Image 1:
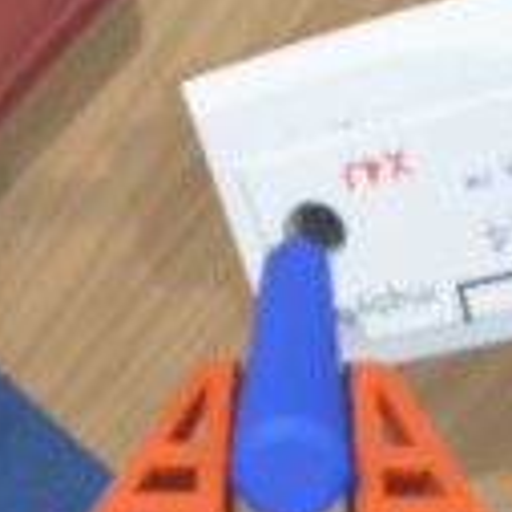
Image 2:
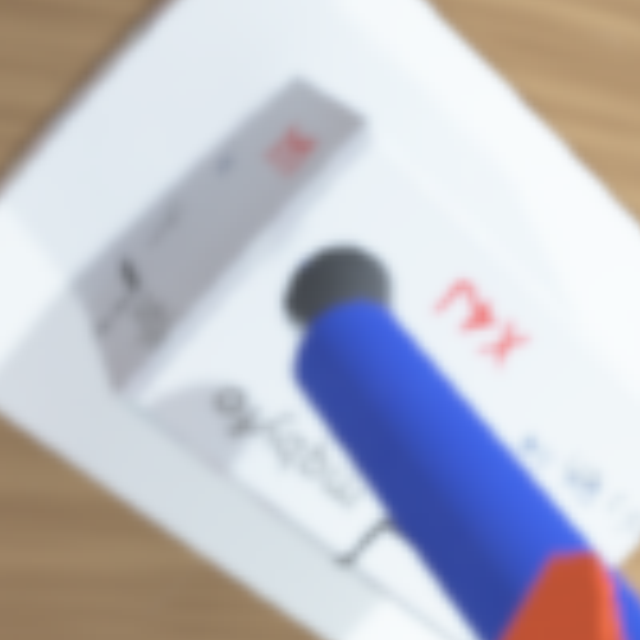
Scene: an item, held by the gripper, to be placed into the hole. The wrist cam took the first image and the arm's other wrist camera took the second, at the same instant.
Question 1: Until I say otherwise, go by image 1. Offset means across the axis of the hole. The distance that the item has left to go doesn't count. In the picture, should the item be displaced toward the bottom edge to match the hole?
No

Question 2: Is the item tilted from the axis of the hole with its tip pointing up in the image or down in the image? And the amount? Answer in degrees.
down, 1.4 deg

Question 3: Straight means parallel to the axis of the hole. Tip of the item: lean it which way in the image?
Right

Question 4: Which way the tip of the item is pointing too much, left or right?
It points too much to the left.
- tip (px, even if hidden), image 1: (296, 270)
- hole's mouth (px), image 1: (313, 233)
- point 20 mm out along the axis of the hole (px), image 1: (292, 260)
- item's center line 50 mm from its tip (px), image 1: (293, 365)
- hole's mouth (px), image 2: (339, 298)
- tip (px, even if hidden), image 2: (343, 349)
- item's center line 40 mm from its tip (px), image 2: (498, 546)
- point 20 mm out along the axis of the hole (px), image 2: (384, 349)
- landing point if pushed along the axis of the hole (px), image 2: (313, 311)
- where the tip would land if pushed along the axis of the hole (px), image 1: (312, 250)

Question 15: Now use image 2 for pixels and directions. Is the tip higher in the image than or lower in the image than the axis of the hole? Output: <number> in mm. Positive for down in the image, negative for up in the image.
+1

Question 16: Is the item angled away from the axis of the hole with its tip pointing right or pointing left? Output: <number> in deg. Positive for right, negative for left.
-6.1

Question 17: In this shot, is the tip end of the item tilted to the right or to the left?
It's tilted to the left.
